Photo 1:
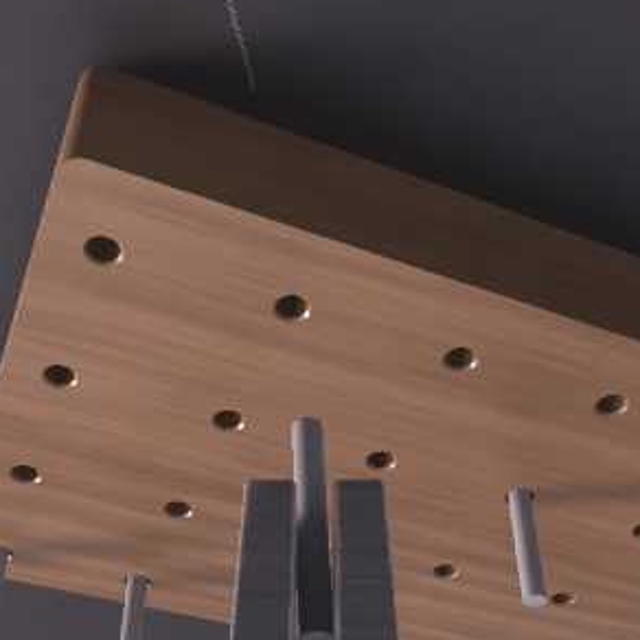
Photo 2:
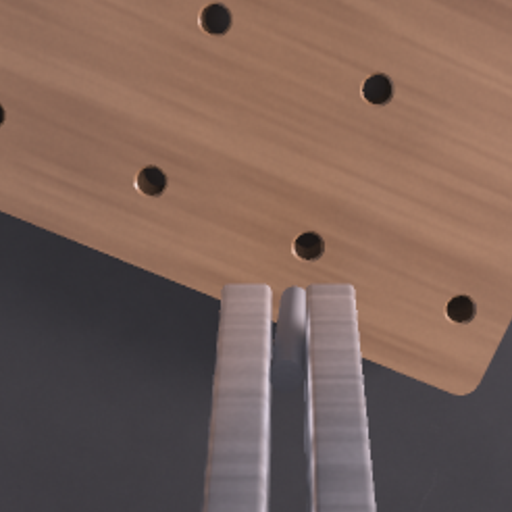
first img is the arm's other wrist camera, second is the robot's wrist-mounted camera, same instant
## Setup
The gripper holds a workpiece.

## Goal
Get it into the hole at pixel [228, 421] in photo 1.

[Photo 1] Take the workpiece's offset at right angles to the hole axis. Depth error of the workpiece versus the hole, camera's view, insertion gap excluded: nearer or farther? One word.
nearer
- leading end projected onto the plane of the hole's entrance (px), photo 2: [293, 259]

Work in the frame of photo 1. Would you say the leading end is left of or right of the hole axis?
right
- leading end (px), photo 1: [307, 426]
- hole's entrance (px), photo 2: [377, 89]
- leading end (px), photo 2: [294, 299]
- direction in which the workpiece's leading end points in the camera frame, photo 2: [0.04, -0.24, 0.97]

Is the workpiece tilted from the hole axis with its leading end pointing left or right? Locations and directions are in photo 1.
left

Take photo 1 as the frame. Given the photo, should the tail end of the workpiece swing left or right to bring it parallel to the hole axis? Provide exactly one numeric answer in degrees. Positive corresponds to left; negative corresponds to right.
2
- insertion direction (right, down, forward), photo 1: [0.00, -0.79, 0.61]
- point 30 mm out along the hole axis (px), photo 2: [396, 106]
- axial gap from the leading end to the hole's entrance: 25.0 mm
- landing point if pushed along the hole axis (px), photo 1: [308, 298]
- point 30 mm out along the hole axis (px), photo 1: [218, 570]
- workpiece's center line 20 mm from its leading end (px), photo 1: [312, 551]
